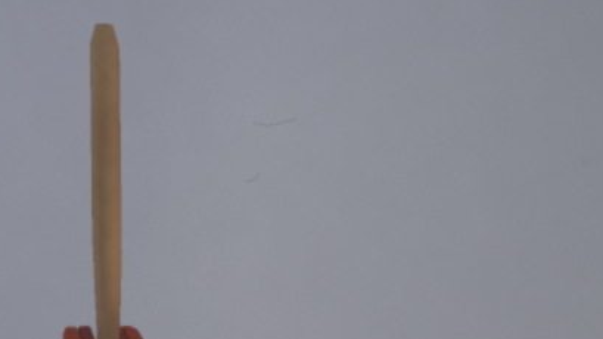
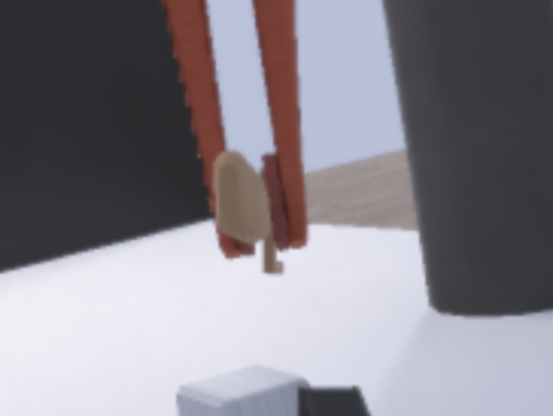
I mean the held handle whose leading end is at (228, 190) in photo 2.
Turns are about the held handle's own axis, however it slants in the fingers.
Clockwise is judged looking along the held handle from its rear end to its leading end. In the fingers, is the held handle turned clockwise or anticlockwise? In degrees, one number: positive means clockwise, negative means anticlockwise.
-8
